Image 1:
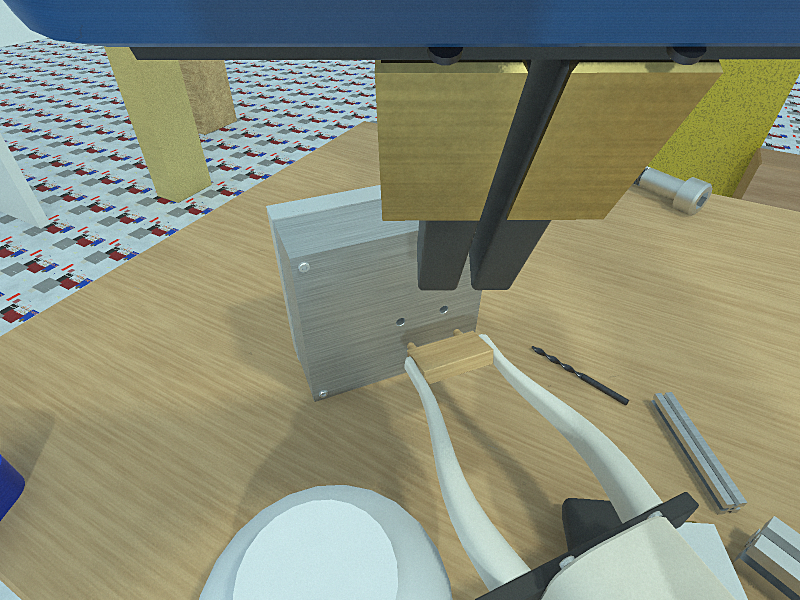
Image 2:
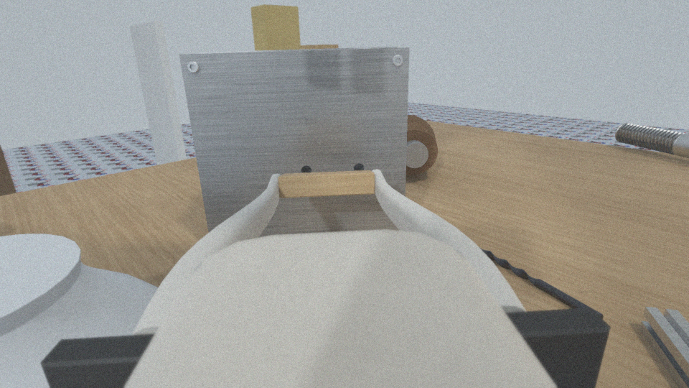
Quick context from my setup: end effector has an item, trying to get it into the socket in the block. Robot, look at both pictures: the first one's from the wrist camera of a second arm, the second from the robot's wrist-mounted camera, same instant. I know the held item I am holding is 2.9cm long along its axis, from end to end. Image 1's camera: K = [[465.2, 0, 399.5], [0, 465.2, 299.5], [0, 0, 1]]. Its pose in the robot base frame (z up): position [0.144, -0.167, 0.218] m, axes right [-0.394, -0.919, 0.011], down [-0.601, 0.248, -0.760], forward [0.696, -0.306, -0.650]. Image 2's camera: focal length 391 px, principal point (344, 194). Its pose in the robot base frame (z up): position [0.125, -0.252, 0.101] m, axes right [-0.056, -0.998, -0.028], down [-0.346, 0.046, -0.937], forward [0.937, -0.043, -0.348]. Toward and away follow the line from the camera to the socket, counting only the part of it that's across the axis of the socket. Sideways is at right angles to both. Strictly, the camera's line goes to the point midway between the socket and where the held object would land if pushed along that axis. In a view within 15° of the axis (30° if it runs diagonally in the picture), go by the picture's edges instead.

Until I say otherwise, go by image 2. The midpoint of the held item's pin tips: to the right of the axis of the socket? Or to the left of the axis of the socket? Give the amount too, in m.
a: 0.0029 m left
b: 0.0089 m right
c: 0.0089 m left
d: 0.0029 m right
a
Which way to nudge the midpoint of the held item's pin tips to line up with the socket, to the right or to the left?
right
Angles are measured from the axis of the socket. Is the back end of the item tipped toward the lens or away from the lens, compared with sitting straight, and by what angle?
Toward the lens, 14°
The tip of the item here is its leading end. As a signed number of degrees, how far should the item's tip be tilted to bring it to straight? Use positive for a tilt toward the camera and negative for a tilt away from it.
+14°
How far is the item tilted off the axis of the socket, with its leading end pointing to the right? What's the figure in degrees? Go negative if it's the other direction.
0
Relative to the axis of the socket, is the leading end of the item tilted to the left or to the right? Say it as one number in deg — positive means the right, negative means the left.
0
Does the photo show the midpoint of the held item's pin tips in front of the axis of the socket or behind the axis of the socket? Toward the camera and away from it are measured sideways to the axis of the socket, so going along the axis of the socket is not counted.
in front
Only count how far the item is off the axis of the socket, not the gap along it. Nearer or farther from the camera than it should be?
nearer
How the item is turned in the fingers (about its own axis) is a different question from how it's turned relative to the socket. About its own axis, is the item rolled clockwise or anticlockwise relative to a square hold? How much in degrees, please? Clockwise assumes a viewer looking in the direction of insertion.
0°
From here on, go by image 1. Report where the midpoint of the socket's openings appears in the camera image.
(422, 315)
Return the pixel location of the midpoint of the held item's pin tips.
(433, 338)
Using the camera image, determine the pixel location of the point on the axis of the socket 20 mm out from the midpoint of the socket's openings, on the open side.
(438, 339)
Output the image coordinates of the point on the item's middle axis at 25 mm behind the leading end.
(455, 363)
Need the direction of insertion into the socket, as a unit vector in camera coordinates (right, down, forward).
[-0.39, -0.60, 0.70]
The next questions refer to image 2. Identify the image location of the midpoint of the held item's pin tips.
(327, 179)
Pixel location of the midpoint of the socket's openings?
(332, 169)
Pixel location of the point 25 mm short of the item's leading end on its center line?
(327, 184)
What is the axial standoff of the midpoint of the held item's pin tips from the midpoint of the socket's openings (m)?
0.0190 m
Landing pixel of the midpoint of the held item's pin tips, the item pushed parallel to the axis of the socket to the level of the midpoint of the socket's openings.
(326, 168)
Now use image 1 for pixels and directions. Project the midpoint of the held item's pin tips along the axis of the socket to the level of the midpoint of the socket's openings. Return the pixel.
(417, 315)
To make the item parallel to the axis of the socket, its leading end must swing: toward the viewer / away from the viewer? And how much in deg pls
toward, 13°
